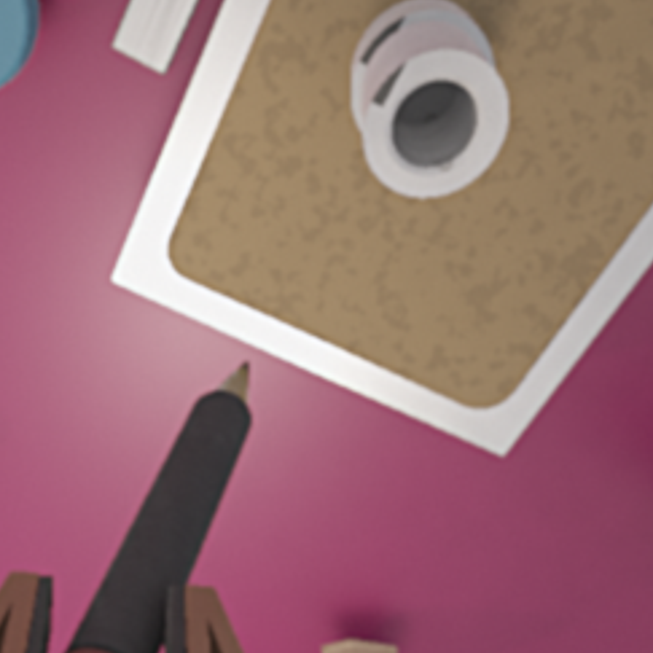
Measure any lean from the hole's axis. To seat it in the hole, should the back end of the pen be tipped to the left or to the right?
right
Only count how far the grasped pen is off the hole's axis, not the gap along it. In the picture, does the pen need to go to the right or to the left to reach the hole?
It needs to go to the right.
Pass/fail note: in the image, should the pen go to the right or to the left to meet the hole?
To the right
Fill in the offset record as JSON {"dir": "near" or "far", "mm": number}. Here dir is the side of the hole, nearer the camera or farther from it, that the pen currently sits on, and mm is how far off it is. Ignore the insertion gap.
{"dir": "far", "mm": 35.1}
